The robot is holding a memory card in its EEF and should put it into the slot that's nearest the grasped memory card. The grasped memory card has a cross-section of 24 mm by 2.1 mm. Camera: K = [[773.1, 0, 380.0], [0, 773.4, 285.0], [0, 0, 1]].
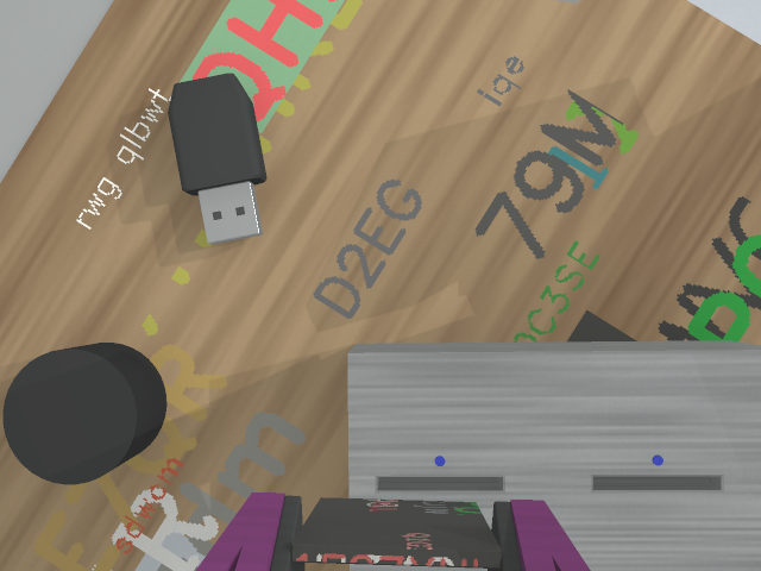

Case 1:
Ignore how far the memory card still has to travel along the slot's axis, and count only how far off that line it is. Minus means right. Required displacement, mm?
-8 mm
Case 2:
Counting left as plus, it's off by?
8 mm
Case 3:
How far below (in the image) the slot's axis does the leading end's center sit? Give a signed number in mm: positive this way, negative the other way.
-4
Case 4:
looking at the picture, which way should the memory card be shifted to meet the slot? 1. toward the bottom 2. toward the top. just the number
1
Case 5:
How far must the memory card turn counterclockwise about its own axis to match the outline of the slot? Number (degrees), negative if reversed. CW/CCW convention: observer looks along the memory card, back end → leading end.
1.8
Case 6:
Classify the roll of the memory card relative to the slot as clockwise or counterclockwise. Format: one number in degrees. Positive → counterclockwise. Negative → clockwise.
-1.8
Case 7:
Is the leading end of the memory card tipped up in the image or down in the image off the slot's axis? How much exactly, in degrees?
5.7° down
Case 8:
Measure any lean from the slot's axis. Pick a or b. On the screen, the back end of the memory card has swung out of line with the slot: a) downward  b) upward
b
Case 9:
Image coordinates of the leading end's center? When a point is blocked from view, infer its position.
(398, 506)
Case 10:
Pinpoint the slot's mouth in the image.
(440, 484)
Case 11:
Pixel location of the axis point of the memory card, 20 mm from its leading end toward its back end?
(396, 533)
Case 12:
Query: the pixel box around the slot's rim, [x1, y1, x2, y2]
[377, 477, 503, 491]
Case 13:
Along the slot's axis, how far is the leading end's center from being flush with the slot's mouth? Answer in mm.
Unclear when looking along the axis: roughly 18 to 34 mm. A look from the side would help.
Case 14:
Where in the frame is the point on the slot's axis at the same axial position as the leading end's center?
(449, 534)
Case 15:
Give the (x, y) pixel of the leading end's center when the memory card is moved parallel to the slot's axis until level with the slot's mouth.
(399, 462)
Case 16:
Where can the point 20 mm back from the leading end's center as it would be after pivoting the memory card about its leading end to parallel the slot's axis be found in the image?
(396, 549)
